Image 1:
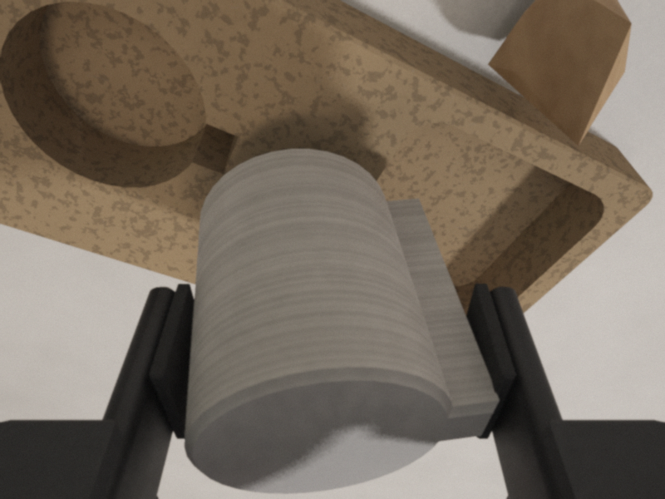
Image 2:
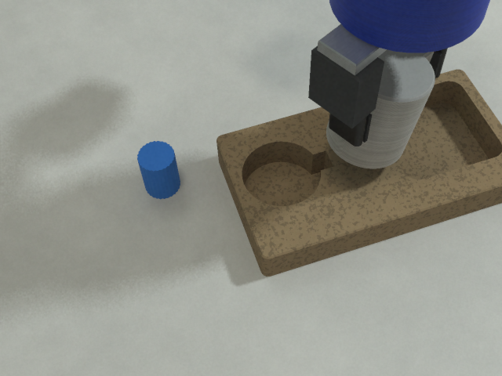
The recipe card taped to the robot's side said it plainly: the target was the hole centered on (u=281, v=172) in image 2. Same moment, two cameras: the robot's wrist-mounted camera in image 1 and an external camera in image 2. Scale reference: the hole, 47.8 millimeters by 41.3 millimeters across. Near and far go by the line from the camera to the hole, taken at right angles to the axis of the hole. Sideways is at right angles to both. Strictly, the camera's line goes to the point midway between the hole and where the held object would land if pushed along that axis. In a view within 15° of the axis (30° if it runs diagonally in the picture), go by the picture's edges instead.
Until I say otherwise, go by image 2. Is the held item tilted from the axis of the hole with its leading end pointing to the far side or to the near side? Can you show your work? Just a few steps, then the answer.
Leading end at [364, 138]
50 mm back along its center line: [391, 68]
If it were straight, that would be at [377, 71]
The difference has a component of 5.6 px to the far side
At about 1.6 px/mm, that's 5.6 / 1.6 = 3.5 mm
Its rear end leans asin(3.5 / 50) = 4° that way, so its leading end points to the near side
Answer: near side
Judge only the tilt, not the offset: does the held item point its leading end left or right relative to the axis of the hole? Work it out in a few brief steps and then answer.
Leading end at [364, 138]
50 mm back along its center line: [391, 68]
If it were straight, that would be at [377, 71]
The difference has a component of 14.8 px right
At about 2.22 px/mm, that's 14.8 / 2.22 = 6.7 mm
Its rear end leans asin(6.7 / 50) = 8° that way, so its leading end points left
Answer: left
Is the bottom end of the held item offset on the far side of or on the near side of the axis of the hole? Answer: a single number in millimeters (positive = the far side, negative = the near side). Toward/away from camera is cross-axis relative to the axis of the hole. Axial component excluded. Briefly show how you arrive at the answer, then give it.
Image 2: leading end at [364, 138], hole at [281, 172]
Image 1: leading end at [295, 223], hole at [106, 106]
Let g be the gap along the axis, d the offset away from image 2's camera, and s the offset to the right in image 2
s ≈ 41.1 mm
In image 2 it looks 18.2 mm out along the axis: 0.57 g + 0.82 d - 0.08 s = 18.2
In image 1 it looks -2.9 mm out along the axis: 0.57 g - 0.81 d + 0.12 s = -2.9
Solving: g = 11.8 mm, d = 18.0 mm
Answer: +18.0
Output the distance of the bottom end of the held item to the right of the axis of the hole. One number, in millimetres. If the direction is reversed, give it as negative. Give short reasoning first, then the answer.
Leading end at [364, 138], hole at [281, 172]
Gap along the axis ≈ 12.1 mm
Pushed straight in, it lands at [362, 152]
Its miss has a component of 78.5 px right
Scale that way ≈ 1.91 px/mm
Offset = 78.5 / 1.91 = 41.1 mm
Answer: +41.1
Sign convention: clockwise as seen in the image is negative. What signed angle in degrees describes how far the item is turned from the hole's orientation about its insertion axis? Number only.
26
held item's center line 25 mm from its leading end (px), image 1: [306, 314]
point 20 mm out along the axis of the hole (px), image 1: [69, 157]
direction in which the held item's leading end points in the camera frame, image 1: [-0.14, -0.71, 0.69]
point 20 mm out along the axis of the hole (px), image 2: [281, 149]
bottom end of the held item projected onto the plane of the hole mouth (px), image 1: [298, 191]
